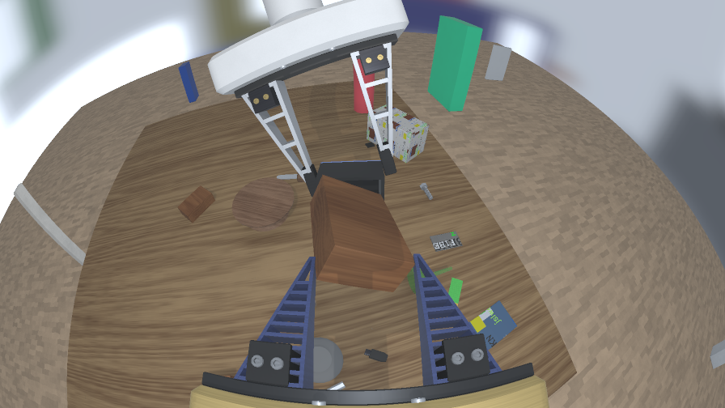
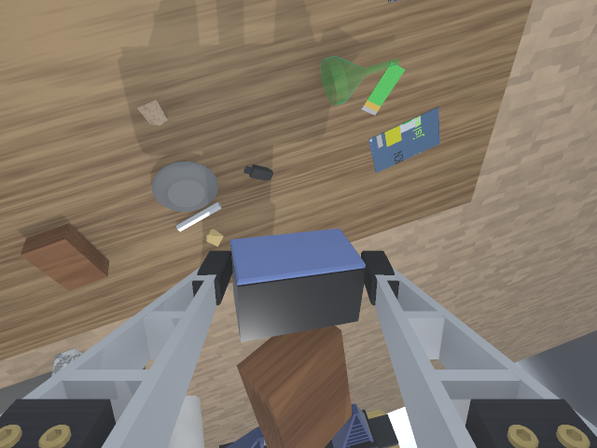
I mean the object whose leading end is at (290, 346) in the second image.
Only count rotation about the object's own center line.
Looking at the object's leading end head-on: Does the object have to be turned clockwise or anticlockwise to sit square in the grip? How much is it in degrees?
Clockwise, 28°
